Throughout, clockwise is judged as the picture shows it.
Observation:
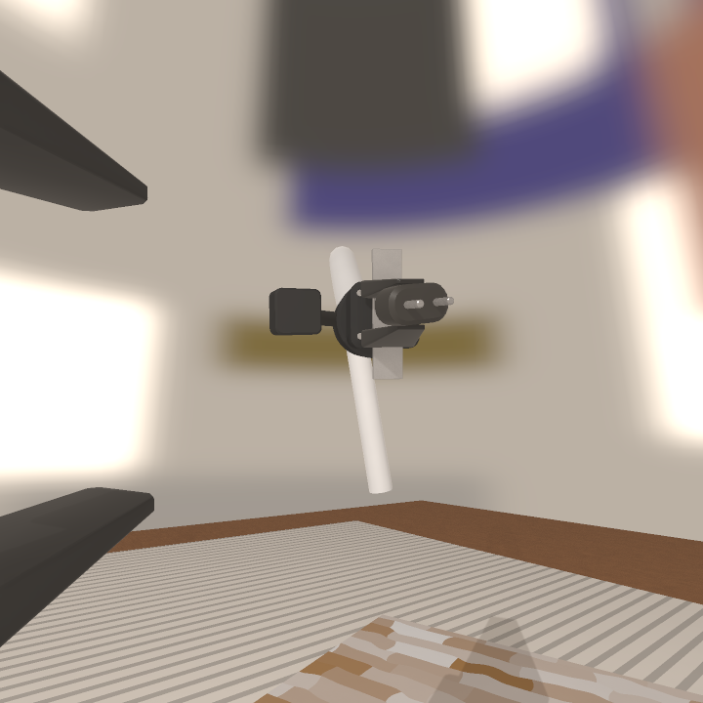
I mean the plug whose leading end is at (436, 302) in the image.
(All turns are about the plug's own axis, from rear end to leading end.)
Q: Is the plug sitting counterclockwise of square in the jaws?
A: yes
